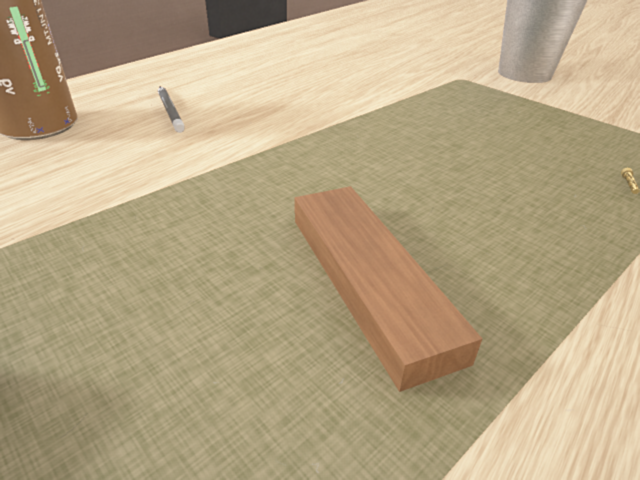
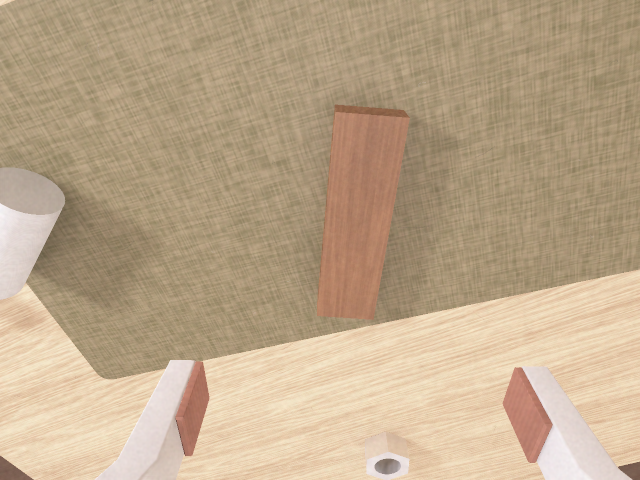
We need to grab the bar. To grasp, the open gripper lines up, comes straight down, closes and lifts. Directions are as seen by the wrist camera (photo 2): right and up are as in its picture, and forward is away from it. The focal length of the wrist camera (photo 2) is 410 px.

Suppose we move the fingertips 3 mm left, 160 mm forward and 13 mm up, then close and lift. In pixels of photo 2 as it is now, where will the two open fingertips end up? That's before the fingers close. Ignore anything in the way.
(269, 278) and (393, 280)

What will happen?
The fingers miss it, and close on air.

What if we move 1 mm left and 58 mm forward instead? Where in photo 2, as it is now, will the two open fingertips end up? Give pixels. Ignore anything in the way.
(242, 332) and (440, 335)

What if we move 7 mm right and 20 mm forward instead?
(244, 358) and (499, 363)

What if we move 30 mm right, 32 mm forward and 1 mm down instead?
(315, 351) and (550, 355)

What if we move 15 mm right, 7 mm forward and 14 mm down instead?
(265, 419) and (549, 424)

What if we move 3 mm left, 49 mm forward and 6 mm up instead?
(234, 323) and (443, 326)

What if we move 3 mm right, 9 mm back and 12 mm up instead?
(208, 344) and (535, 350)

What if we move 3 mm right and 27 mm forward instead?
(237, 352) and (480, 357)
